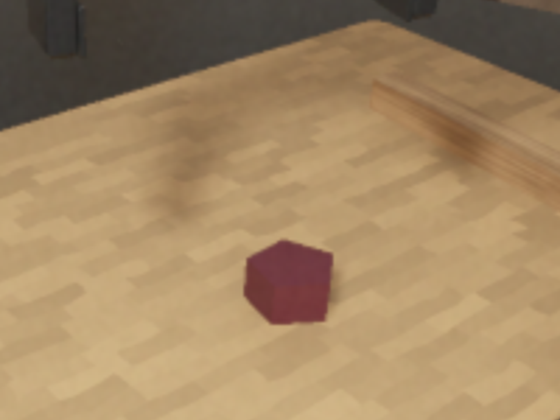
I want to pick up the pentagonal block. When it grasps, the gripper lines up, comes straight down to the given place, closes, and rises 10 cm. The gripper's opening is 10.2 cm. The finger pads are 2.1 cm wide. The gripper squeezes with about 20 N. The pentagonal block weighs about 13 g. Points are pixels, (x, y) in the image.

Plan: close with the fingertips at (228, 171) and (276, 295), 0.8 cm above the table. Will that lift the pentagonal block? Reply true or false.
false
